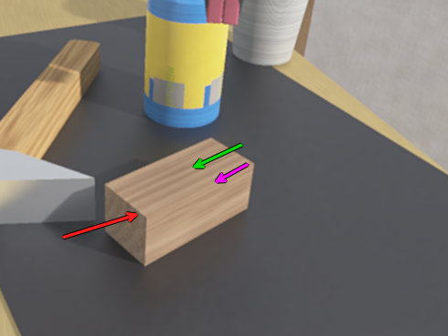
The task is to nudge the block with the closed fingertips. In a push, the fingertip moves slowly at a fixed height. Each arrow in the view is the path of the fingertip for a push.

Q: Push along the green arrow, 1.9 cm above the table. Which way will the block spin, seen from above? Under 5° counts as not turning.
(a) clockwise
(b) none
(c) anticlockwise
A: c
